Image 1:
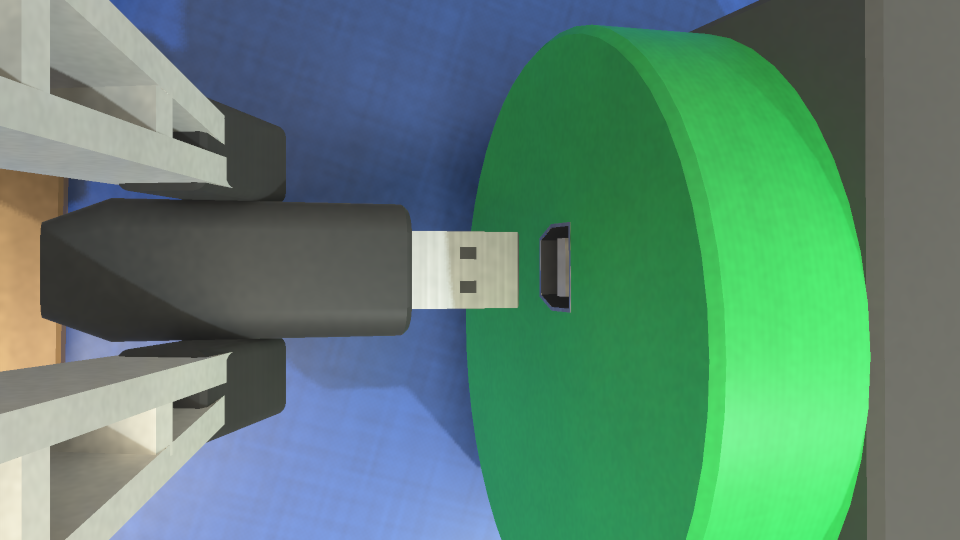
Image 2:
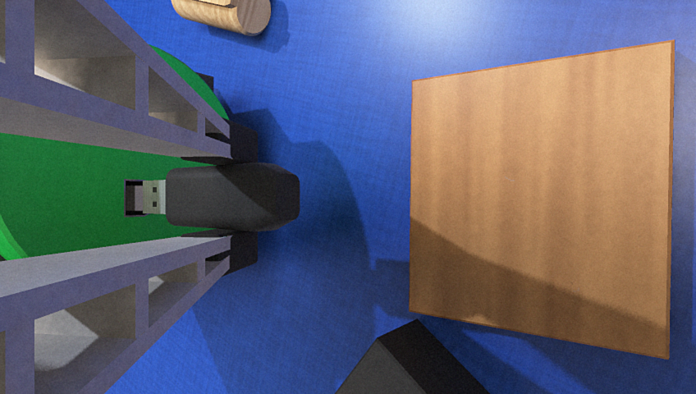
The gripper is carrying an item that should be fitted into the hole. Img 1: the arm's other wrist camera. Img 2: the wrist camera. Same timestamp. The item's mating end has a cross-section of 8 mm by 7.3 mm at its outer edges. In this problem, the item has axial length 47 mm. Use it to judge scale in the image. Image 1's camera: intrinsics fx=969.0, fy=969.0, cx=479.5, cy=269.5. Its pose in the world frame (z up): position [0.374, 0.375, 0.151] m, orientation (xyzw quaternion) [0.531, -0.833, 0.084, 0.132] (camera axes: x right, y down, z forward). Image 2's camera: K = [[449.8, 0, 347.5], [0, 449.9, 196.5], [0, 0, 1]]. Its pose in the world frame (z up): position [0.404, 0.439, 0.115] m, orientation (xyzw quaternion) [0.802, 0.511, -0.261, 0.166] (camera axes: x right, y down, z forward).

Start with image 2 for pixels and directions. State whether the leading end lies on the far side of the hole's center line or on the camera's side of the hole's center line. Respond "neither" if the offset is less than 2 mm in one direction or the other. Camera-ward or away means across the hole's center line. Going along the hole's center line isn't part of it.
neither
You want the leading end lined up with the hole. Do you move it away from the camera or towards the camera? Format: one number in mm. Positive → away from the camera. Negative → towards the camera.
-1.2
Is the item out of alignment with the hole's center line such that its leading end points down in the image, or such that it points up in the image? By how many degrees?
Up, 0.2°
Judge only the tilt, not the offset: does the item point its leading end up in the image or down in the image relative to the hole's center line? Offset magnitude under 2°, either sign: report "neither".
neither
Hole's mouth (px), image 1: x=554, y=267
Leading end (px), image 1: x=507, y=270
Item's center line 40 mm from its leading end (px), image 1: x=117, y=270
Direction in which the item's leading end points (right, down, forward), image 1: [0.95, 0.00, 0.32]
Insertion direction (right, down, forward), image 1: [0.95, 0.00, 0.31]
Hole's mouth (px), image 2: x=140, y=198
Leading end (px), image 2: x=155, y=197
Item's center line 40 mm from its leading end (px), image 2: x=264, y=197
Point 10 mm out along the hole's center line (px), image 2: x=162, y=198
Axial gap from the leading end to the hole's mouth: 5.1 mm
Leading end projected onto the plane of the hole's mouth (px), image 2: x=145, y=197
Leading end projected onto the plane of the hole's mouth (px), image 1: x=550, y=269
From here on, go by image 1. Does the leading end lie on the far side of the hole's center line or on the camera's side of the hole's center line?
Far side
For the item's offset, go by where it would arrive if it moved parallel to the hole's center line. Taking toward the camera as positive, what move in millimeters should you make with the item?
1.2 mm
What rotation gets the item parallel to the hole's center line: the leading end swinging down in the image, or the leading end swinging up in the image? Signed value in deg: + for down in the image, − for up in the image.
-0.2
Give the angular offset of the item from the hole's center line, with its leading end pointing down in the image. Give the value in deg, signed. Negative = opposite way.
0.2
